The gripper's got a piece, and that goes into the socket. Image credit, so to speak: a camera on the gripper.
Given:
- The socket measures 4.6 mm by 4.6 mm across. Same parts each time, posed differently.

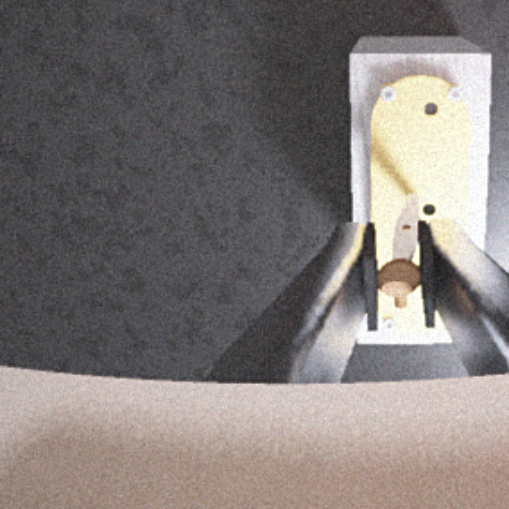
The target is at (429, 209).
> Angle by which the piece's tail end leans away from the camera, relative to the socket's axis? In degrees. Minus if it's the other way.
-0.9
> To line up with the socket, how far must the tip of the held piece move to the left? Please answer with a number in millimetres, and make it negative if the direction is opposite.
-4.7
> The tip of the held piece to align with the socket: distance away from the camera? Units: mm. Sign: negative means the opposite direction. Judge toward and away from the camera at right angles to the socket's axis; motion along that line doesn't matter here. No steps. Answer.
4.9

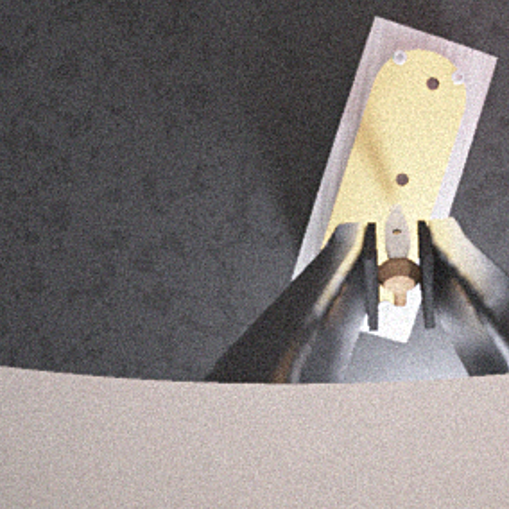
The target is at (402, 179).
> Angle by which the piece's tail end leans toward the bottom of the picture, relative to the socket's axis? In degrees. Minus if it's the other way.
9.6
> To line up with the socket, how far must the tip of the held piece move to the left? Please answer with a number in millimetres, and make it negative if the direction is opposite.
-2.6
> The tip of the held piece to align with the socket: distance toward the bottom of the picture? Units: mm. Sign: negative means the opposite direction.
-9.6

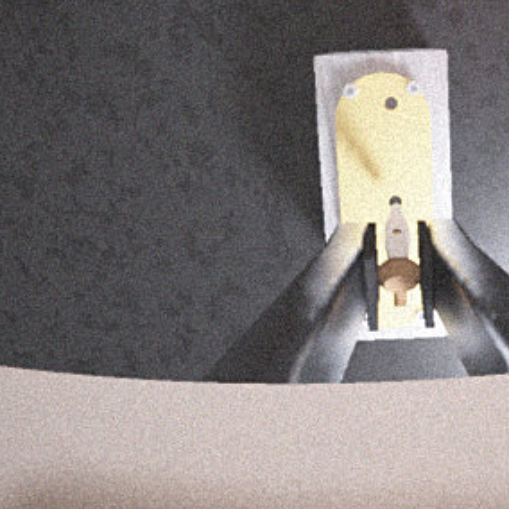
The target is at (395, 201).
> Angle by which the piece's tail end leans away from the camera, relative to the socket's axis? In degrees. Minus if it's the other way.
0.0
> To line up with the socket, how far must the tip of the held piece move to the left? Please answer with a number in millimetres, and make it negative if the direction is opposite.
0.0
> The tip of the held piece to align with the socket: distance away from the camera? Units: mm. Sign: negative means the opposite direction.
0.0

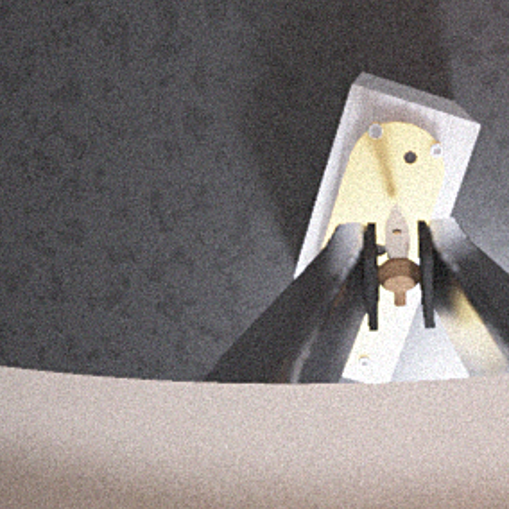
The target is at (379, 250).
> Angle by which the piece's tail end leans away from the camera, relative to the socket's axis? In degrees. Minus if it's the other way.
0.0
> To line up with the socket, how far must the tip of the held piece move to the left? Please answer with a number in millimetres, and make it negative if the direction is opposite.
5.4
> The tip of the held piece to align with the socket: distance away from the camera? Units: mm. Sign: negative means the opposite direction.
15.7

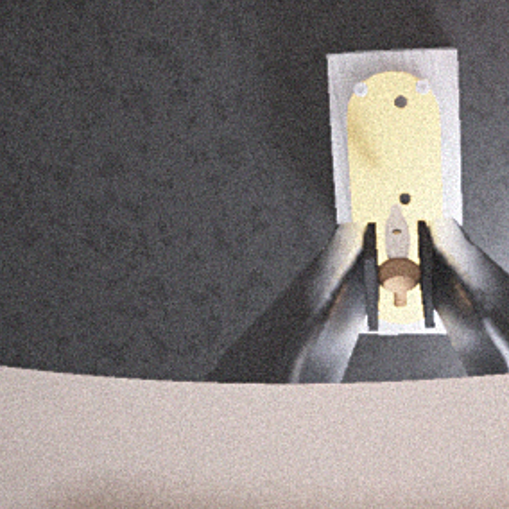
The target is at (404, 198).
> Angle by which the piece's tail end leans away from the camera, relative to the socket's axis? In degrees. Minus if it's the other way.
-1.5
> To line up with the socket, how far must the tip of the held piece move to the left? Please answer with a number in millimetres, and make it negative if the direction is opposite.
-2.0
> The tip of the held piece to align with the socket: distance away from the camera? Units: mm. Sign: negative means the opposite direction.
-0.7

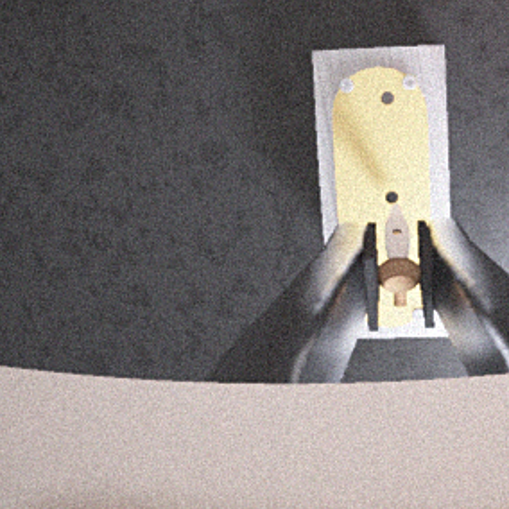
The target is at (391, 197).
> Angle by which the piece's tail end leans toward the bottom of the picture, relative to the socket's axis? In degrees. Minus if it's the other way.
1.4
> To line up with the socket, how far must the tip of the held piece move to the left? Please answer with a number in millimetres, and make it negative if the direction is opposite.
1.8
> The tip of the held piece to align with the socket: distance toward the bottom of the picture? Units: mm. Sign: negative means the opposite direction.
-2.1

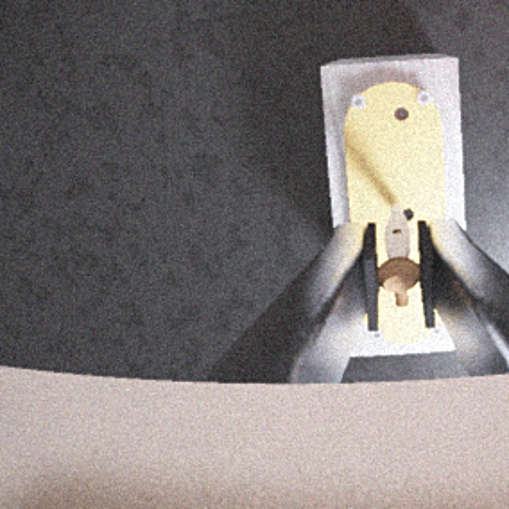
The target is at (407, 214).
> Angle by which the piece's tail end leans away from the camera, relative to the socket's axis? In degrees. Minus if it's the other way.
-0.4
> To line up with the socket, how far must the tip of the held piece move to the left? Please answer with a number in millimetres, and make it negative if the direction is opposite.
-3.3
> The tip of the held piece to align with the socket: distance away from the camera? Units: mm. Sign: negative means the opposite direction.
2.6

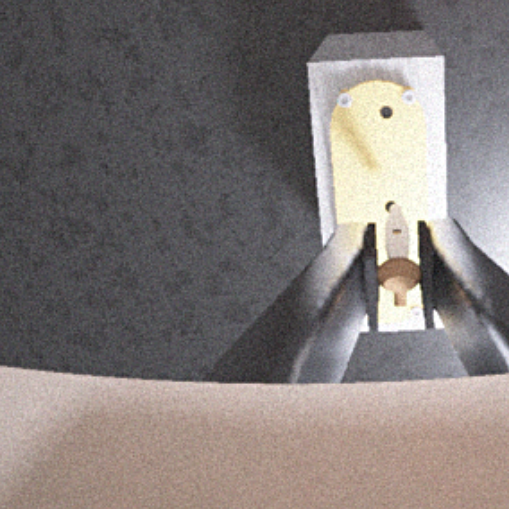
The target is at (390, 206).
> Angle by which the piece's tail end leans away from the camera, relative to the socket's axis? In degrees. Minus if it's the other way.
-7.4
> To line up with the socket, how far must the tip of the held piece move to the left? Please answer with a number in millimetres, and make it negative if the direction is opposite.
1.6
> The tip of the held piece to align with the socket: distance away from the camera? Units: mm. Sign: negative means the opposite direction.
3.7
